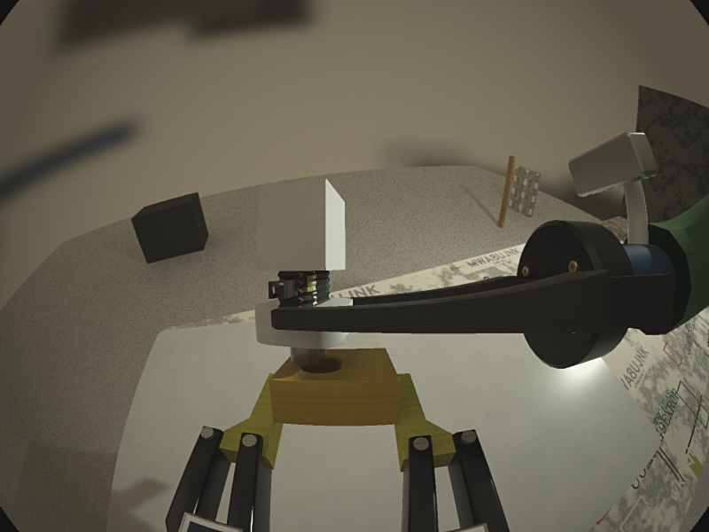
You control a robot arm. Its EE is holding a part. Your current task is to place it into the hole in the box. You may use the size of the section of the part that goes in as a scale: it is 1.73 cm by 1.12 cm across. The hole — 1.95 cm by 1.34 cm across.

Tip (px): x=309, y=358
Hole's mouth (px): x=322, y=363
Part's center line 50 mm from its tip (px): x=306, y=221
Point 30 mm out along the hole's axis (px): x=319, y=281
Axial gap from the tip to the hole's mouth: 2 mm
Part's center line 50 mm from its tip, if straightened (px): x=306, y=223
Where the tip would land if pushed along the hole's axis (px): x=309, y=362
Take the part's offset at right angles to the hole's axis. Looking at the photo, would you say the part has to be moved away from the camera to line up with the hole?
No
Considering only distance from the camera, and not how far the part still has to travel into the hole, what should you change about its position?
Move it closer to the camera
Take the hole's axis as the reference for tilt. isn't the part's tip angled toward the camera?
no
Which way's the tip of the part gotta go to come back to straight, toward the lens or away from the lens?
Toward
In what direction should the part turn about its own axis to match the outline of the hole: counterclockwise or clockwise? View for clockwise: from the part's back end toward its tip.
Counterclockwise
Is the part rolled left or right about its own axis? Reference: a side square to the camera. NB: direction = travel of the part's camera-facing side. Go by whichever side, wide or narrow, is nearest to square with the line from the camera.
Left
